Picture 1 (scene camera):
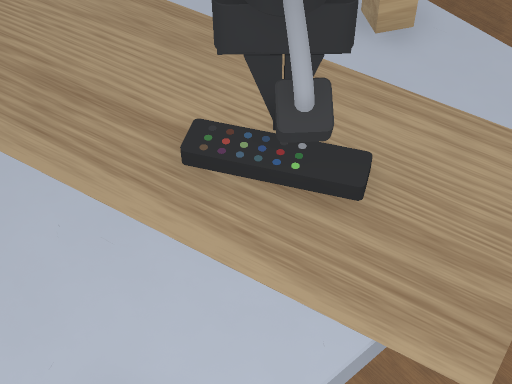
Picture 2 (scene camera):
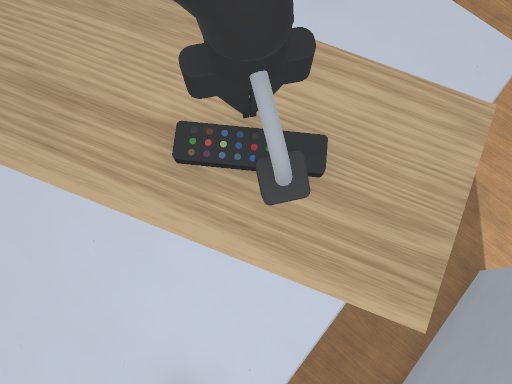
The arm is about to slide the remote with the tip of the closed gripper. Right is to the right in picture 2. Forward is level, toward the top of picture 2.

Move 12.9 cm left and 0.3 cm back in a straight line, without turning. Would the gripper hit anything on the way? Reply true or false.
false
